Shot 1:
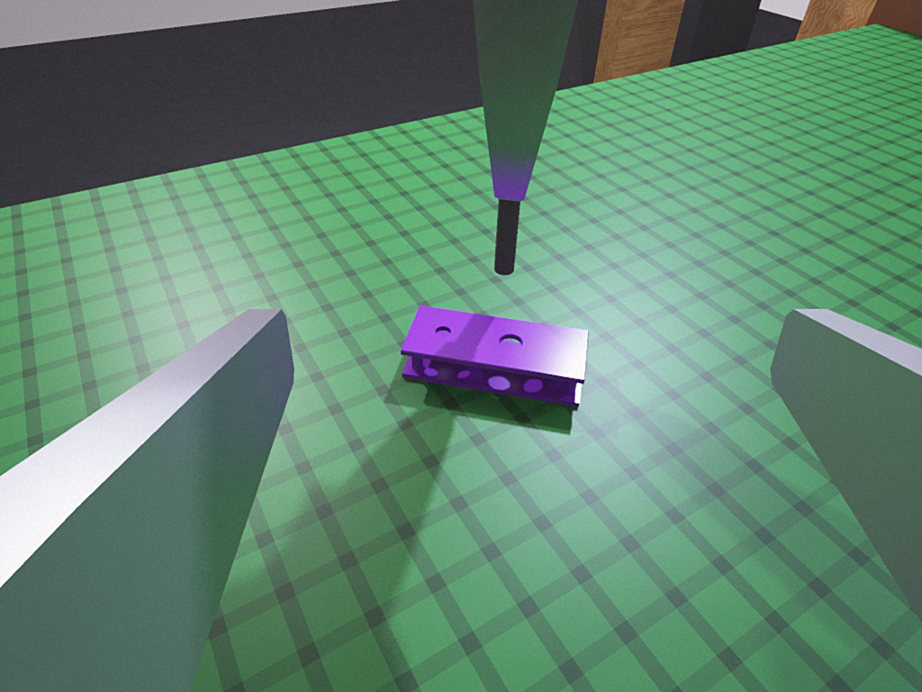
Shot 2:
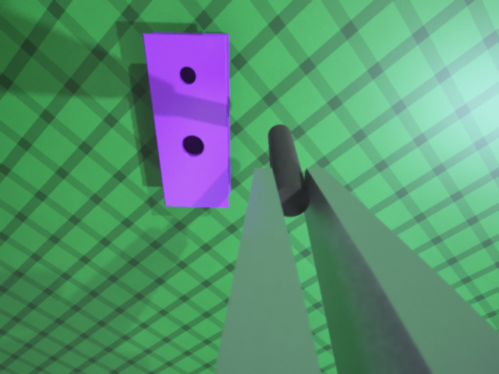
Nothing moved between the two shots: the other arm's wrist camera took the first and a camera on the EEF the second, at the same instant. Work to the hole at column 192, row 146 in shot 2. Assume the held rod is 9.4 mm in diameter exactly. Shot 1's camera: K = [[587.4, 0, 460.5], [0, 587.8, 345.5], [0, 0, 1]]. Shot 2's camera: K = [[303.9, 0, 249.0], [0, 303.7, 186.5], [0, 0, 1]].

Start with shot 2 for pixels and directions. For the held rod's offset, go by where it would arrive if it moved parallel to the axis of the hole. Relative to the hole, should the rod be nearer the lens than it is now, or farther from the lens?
Farther
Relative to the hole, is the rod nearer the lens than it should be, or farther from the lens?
Nearer
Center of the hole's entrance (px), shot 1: [510, 341]
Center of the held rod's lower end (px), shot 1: [504, 269]
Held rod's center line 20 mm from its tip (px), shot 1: [506, 232]
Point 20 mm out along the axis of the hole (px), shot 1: [514, 305]
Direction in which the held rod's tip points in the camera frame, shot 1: [-0.01, 0.72, 0.69]
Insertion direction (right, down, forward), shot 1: [-0.02, 0.73, 0.68]
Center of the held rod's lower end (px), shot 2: [279, 135]
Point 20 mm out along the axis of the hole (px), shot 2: [183, 165]
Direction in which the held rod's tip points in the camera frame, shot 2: [0.03, -0.48, 0.88]
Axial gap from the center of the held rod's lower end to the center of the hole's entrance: 11 mm
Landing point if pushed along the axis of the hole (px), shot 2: [277, 127]
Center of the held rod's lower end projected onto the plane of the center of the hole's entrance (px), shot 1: [502, 287]
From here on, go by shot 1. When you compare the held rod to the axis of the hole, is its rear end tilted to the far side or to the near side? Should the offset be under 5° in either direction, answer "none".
none
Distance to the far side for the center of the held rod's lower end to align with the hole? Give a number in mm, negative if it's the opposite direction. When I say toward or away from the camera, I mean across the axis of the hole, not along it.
-38
